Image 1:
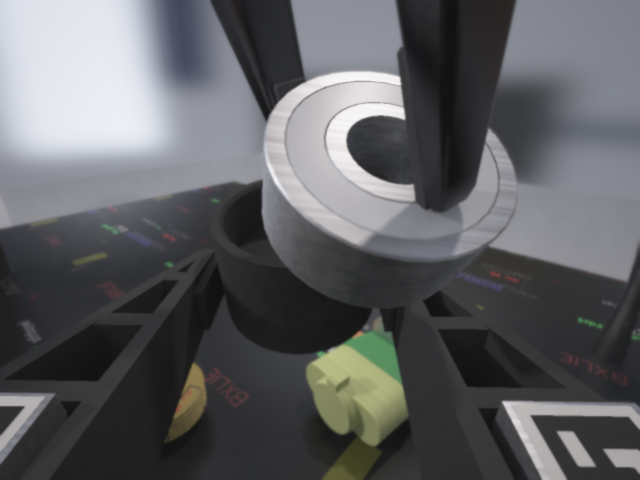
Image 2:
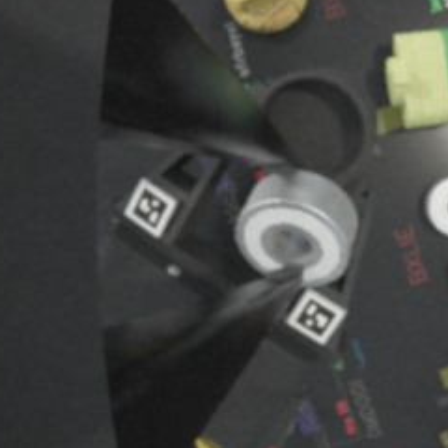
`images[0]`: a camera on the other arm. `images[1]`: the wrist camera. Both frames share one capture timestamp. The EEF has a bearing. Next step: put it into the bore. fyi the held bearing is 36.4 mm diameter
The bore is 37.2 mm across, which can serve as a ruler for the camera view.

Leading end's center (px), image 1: (365, 211)
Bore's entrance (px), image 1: (298, 211)
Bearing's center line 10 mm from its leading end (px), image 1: (383, 171)
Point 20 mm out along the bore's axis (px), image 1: (294, 132)
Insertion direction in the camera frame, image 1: [0.01, 0.81, 0.59]
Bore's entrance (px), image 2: (309, 133)
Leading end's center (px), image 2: (302, 215)
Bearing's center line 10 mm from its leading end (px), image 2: (295, 236)
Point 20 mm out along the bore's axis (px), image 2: (295, 143)
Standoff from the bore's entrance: 13.1 mm
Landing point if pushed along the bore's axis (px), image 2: (310, 204)
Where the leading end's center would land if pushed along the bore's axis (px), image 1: (360, 267)

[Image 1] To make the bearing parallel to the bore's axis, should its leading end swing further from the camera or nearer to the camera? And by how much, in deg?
Nearer, 21°

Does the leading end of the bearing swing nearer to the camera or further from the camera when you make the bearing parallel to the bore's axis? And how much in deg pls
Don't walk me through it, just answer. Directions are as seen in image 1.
Nearer, 21°

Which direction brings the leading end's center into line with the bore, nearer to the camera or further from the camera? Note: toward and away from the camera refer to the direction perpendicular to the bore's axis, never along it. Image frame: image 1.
Further

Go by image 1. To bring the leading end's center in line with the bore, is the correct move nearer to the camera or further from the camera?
Further

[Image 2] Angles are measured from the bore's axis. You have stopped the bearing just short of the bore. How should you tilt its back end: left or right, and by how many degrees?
Right, 4°

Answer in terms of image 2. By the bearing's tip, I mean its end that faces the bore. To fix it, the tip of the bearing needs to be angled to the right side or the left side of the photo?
It needs to be angled to the left side.
